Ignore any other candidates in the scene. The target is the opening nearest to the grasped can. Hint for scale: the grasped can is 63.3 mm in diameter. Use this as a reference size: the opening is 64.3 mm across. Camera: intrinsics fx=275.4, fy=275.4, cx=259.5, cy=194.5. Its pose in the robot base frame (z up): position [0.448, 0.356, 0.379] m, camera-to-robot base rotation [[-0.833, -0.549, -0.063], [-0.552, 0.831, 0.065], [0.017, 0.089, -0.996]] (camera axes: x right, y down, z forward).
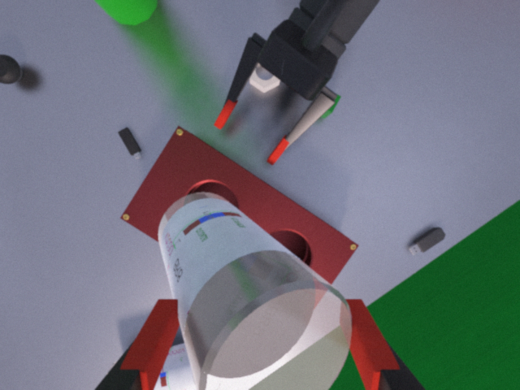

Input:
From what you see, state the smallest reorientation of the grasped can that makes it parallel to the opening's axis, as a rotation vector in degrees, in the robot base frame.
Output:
[-5, 25, 0]
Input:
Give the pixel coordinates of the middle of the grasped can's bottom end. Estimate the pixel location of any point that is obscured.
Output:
(200, 230)
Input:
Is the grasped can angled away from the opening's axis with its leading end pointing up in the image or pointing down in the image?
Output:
up
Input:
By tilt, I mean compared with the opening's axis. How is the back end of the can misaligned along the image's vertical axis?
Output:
Tilted down
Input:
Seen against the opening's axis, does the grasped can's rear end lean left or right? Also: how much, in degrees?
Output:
right, 24 degrees
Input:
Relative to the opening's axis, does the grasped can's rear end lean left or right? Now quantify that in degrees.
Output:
right, 24 degrees
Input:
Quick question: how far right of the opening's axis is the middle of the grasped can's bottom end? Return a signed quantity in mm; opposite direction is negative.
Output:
8
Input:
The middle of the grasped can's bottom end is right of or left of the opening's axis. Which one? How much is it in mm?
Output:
right, 8 mm
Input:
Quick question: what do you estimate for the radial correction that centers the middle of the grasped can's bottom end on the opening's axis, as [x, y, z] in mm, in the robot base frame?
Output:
[8.1, 2.5, 0.0]
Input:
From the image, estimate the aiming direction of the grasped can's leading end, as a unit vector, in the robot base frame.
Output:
[0.43, 0.09, -0.90]
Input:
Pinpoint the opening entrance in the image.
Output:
(210, 209)
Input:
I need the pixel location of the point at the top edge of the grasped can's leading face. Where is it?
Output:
(201, 194)
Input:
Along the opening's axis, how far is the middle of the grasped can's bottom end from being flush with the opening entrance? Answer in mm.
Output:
Can't tell exactly from nearly end-on: roughly 89 to 123 mm. A look from the side would settle it.
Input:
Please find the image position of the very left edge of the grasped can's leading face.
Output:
(161, 236)
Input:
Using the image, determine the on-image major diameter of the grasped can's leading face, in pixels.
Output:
77 px
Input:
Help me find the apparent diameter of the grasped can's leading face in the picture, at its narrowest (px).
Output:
68 px
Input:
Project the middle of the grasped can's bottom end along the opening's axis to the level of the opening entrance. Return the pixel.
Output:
(217, 211)
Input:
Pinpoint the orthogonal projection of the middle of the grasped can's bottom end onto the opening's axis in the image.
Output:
(190, 227)
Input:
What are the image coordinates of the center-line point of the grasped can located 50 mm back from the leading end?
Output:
(218, 258)
